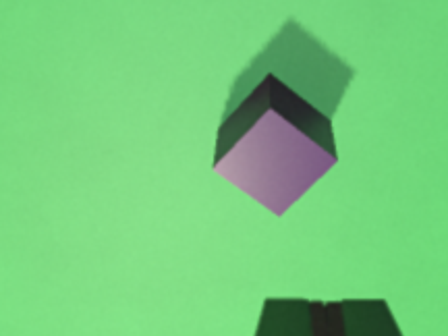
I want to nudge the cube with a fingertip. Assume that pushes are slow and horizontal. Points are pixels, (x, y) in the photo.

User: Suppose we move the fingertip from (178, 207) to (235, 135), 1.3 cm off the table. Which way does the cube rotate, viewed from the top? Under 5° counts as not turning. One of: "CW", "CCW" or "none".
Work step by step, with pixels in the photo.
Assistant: In the photo, it goes mostly up.
The center of mass is at (274, 143).
The push's line passes left of the center of mass.
Pushing up, left of the center of mass, turns it clockwise.
Answer: CW
